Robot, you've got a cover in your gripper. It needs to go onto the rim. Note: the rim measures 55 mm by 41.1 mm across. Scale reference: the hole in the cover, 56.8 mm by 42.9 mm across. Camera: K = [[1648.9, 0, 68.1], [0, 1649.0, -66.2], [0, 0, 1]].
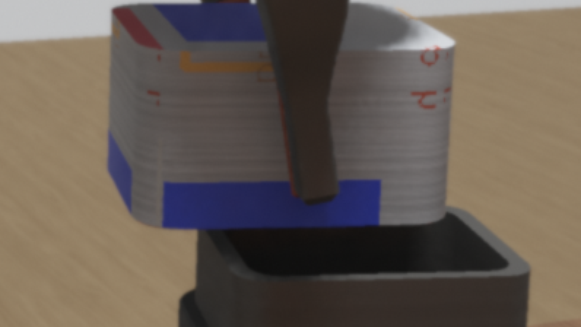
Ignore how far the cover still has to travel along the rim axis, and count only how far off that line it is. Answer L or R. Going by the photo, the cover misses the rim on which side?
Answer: L

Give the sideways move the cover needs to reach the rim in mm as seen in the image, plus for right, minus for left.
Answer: +17.0 mm

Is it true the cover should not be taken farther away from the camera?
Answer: Yes

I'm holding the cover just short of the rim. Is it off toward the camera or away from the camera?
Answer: It's off away from the camera.
